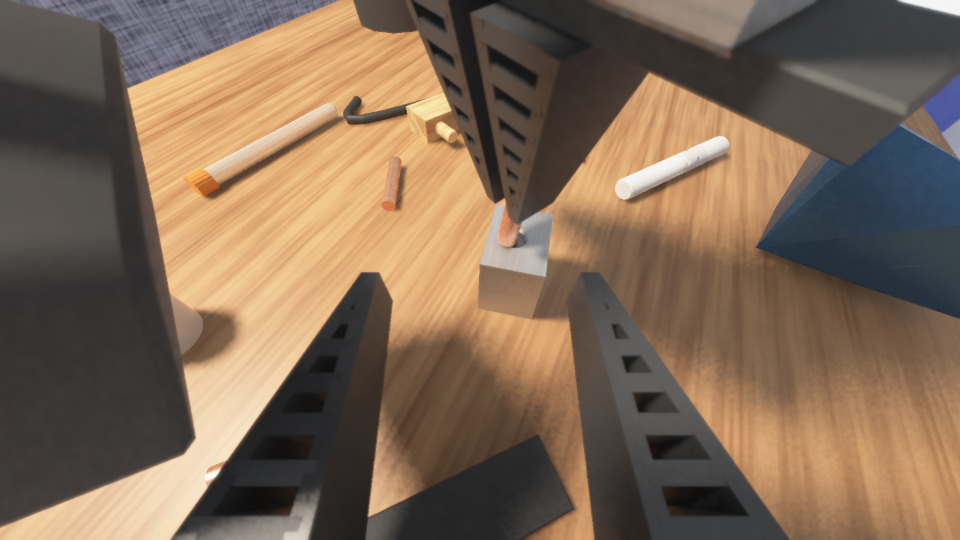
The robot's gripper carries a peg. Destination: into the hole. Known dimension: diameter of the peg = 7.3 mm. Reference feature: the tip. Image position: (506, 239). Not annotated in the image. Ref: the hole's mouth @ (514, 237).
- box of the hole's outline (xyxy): [503, 229, 525, 246]
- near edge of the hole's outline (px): (513, 246)
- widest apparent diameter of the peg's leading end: 19 px
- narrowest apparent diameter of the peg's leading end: 13 px
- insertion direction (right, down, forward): [-0.03, 0.59, 0.81]
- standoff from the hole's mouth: 1.0 mm
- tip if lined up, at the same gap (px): (514, 235)
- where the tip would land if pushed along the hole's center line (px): (506, 241)

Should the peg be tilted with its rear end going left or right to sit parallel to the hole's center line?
left

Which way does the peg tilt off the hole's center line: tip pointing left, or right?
left

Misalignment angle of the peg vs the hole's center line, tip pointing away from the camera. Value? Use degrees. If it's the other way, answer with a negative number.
-5

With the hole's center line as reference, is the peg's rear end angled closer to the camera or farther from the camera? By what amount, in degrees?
farther, 5 degrees

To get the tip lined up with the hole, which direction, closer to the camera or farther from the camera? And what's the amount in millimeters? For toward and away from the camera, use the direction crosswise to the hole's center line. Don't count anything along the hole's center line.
farther, 2.5 mm

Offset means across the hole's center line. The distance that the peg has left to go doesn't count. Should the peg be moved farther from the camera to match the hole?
Yes
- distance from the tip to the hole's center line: 3.8 mm
